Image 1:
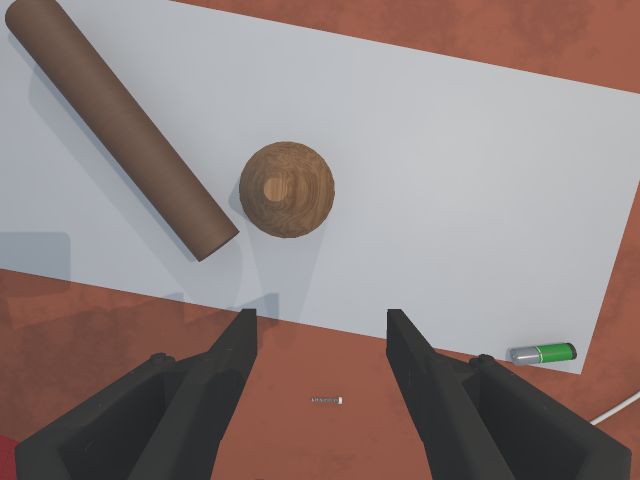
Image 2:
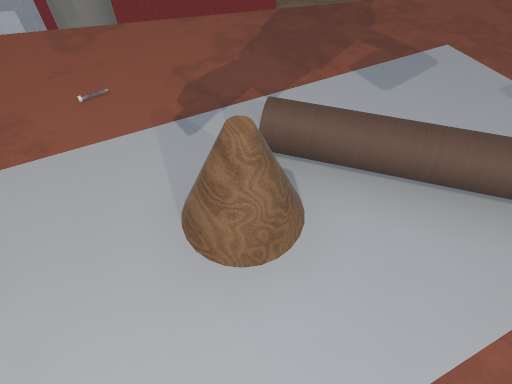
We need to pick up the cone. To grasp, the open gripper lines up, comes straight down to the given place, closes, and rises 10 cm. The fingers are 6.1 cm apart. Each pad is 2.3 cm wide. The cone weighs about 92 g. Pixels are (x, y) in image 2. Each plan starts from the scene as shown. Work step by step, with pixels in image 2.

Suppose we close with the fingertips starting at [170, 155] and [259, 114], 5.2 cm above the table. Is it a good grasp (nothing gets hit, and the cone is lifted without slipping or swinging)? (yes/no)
Way in: clear.
The fingers overlap it by 1.3 cm from their tips.
They meet a corner or a slope.
That's too steep for friction to hold.
Answer: no

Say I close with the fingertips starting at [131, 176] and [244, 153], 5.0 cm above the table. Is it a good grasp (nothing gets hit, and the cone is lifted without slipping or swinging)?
Way in: a finger hits the cone at [248, 133].
Answer: No
